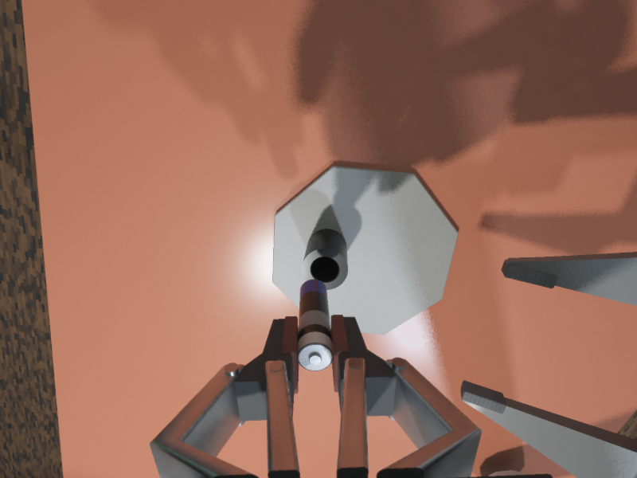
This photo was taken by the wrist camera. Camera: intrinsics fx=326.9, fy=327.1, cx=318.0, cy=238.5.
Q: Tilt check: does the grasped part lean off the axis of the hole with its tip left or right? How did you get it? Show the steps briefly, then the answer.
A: Tip at (313, 290)
50 mm back along its center line: (315, 357)
If it were straight, that would be at (303, 355)
The difference has a component of 11.7 px right
At about 2.55 px/mm, that's 11.7 / 2.55 = 4.6 mm
Its rear end leans asin(4.6 / 50) = 5° that way, so its tip points left
Answer: left
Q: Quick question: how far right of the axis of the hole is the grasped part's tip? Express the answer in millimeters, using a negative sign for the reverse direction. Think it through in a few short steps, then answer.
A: Tip at (313, 290), hole at (324, 269)
Gap along the axis ≈ 25.8 mm
Pushed straight in, it lands at (316, 268)
Its miss has a component of 8.2 px left
Scale that way ≈ 1.65 px/mm
Offset = 8.2 / 1.65 = 5.0 mm
Answer: -5.0
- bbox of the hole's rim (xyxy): [311, 257, 338, 282]
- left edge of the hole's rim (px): (311, 268)
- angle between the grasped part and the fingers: 0°
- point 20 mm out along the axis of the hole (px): (323, 286)
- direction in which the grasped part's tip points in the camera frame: [-0.03, -0.38, 0.92]
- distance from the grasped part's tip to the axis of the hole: 5.0 mm
